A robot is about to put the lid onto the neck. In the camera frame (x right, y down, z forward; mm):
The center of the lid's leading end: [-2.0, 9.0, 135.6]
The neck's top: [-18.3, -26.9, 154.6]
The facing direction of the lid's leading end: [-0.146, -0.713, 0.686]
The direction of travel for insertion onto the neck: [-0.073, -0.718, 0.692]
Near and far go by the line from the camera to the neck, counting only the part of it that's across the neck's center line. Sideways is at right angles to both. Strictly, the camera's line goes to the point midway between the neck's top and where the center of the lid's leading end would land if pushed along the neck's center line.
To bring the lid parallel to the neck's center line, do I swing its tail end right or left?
left
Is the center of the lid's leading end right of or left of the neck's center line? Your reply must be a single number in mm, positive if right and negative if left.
13.7
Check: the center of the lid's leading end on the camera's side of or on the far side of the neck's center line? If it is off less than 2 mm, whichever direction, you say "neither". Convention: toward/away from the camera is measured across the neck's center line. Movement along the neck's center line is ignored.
far side
